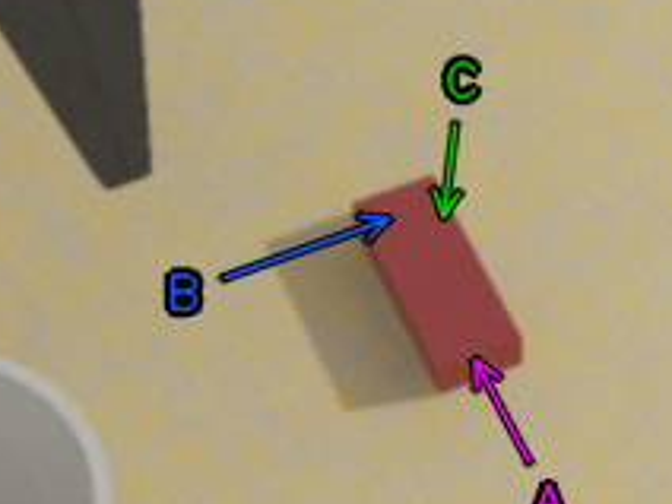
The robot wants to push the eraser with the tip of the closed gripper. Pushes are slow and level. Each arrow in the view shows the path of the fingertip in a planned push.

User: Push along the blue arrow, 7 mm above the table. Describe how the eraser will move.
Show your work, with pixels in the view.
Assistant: The push goes from (223, 278) to (387, 219).
In the view, it goes mostly right.
The center of mass is at (436, 282). Projected to the push's height, it's at (435, 278).
The push's line passes above the center of mass.
Pushing right, above the center of mass, turns it clockwise.
Answer: It slides, and turns clockwise by about 20° (seen from above).
